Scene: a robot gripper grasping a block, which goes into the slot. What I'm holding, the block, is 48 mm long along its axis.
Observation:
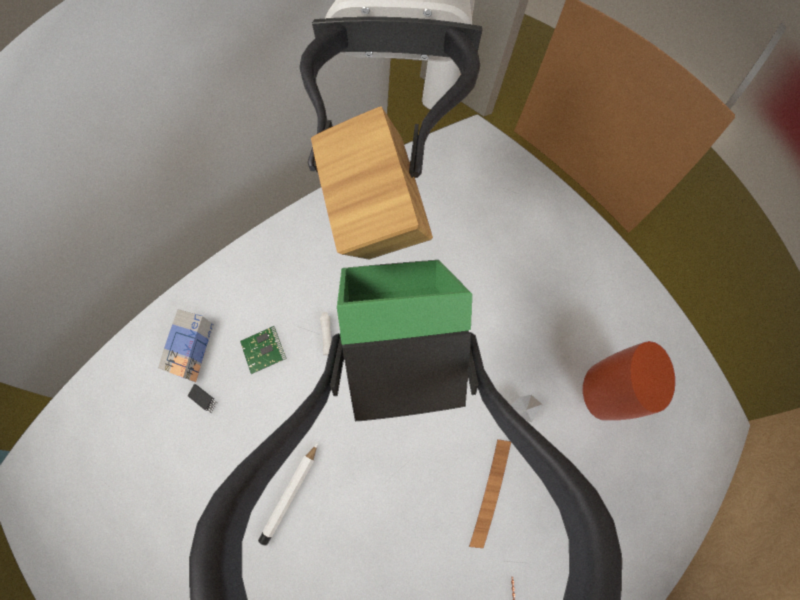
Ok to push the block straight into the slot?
Not yet. Swing the block's rear end 12 degrees right and 23 degrees closer to the camera, pivoting on its leading end. Roll it 20 degrees counterclockwise, as seen from its rear end. Move the block 11.5 mm closer to the camera. Then slide it straight in.
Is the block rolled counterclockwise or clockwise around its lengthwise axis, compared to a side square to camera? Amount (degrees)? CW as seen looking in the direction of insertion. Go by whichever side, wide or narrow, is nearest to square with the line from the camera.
15 degrees clockwise
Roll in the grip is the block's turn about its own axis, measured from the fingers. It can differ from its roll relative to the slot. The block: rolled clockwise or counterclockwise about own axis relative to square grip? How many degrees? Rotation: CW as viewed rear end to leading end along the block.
14 degrees clockwise
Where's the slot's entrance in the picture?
(397, 277)
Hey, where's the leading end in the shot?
(389, 246)
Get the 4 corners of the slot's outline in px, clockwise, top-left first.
(345, 268), (435, 260), (464, 290), (343, 302)
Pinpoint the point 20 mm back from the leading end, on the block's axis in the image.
(376, 196)
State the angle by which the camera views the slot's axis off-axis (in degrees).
72
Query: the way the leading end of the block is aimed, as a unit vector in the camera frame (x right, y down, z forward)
[0.26, 0.96, -0.02]
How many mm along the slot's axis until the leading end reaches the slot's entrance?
8.6 mm
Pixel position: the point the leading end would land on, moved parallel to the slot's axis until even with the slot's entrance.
(391, 268)
